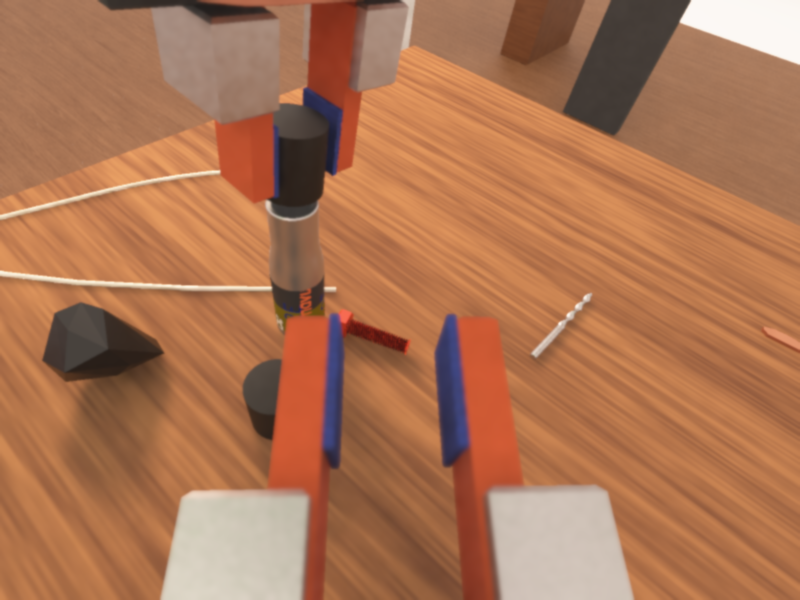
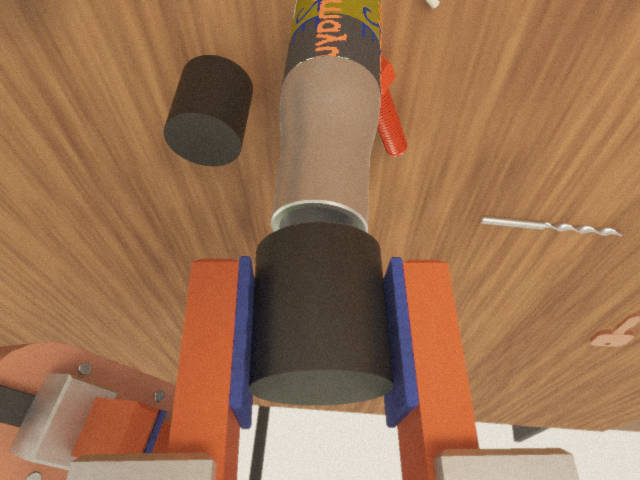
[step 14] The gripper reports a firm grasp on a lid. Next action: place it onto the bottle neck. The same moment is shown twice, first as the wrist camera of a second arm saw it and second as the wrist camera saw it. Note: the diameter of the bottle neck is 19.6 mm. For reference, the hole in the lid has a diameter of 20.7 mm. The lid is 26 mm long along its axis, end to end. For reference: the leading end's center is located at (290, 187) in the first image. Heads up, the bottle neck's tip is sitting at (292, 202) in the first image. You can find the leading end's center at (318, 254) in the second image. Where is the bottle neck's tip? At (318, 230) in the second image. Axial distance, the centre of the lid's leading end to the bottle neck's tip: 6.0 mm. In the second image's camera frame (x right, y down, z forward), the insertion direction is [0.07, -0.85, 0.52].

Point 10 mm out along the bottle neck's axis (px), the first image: (290, 180)
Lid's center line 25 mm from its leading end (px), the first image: (292, 122)
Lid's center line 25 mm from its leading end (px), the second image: (321, 385)
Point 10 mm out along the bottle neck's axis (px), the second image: (315, 274)
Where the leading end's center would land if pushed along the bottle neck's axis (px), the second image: (320, 228)
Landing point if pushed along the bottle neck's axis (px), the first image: (291, 200)

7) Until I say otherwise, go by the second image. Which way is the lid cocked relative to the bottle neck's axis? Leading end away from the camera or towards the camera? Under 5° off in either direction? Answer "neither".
neither

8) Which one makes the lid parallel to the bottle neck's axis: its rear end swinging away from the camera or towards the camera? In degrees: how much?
0°

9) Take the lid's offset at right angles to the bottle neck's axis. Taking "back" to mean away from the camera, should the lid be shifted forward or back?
back
